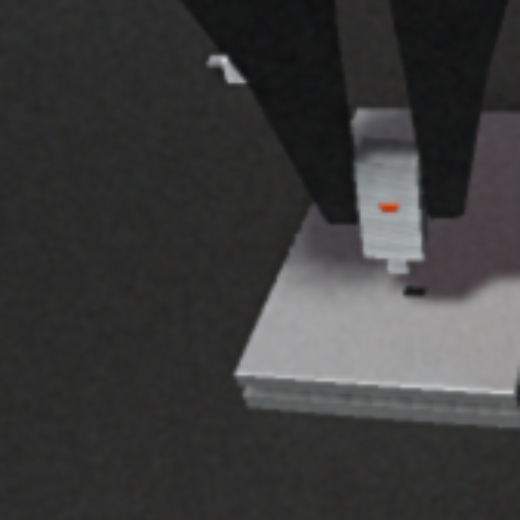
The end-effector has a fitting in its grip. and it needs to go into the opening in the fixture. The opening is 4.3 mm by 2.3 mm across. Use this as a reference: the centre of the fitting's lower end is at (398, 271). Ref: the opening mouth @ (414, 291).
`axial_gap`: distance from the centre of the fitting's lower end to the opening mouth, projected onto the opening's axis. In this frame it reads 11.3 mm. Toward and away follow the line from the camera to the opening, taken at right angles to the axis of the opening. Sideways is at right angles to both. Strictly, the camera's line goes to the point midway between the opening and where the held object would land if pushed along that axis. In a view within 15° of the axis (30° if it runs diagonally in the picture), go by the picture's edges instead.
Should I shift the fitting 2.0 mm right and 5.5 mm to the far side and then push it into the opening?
No. Tilt the fitting's top 6° left, pivoting on its tip. Roll it 6° clockwise, as seen from its top. Then make that move, and guide it straight in.

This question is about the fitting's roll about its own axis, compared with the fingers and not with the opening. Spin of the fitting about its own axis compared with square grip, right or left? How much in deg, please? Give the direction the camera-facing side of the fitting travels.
Can't tell exactly from this view: somewhere between 27° left and 28° right. I'd look again from closer, or from another side.

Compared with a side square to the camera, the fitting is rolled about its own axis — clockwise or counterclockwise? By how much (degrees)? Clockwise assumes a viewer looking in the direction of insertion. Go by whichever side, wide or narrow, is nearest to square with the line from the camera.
Unclear from this view: probably between 56° clockwise and 1° clockwise. A closer look or another angle would help.
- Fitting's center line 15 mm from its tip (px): (393, 210)
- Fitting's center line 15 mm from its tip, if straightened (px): (384, 210)
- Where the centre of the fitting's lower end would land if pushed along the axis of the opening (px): (409, 313)
